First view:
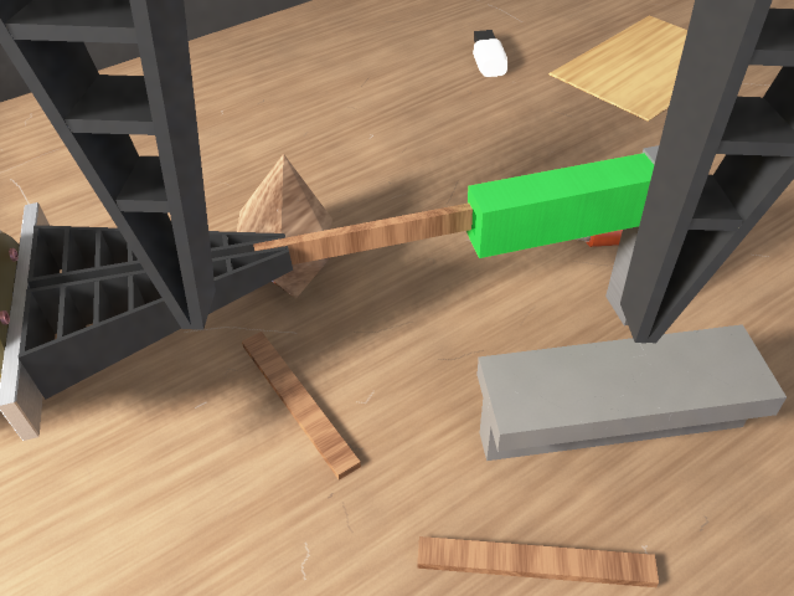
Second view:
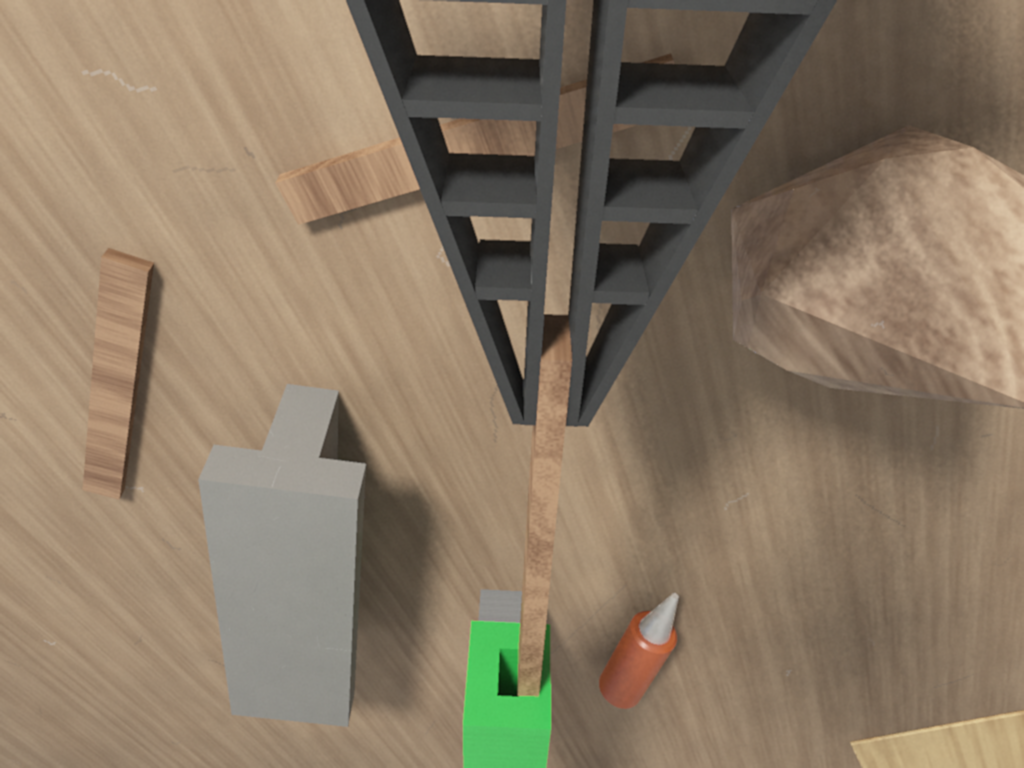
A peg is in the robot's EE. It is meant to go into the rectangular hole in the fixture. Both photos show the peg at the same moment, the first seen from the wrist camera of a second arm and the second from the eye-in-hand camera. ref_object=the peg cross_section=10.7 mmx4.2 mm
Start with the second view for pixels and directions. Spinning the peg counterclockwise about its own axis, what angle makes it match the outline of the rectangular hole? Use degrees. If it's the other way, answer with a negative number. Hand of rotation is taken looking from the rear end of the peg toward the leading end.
-1
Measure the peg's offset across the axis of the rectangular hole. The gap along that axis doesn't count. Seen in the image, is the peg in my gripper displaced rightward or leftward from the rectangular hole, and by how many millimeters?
Rightward, 4.0 mm
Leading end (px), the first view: (470, 216)
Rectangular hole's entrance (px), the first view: (473, 222)
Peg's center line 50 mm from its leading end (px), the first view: (349, 239)
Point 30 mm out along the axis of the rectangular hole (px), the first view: (401, 236)
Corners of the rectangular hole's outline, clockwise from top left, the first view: (472, 208), (476, 215), (474, 236), (471, 229)
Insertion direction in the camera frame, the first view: [0.97, -0.20, 0.14]
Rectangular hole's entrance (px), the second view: (508, 672)
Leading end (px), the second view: (528, 672)
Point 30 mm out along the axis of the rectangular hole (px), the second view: (513, 584)
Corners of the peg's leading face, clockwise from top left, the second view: (518, 649), (537, 649), (538, 696), (518, 695)
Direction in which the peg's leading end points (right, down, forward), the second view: [-0.03, 0.76, 0.64]
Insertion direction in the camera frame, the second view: [-0.03, 0.76, 0.64]
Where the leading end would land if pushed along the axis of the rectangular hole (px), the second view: (528, 672)
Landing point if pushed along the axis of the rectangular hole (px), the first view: (470, 216)
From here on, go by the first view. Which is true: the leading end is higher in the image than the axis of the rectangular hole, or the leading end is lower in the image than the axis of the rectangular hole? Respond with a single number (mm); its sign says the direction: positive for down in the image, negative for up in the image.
-2.6
